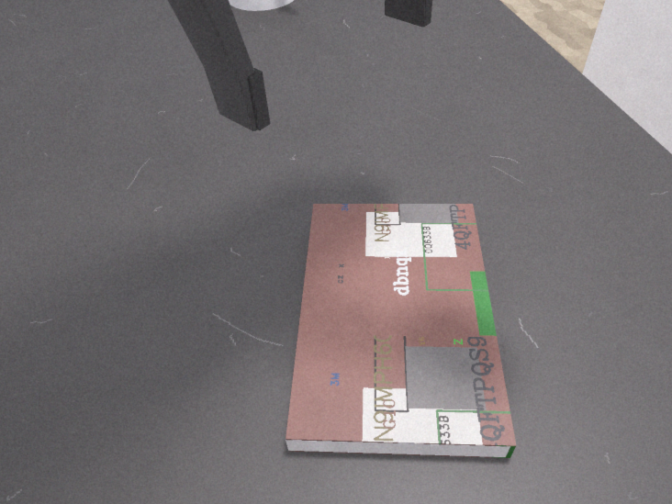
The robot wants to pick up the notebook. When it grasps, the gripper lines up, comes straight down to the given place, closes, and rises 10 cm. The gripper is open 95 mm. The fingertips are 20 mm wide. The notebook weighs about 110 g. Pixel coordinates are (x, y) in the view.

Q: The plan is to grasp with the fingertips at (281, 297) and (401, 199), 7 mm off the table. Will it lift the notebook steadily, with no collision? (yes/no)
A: no
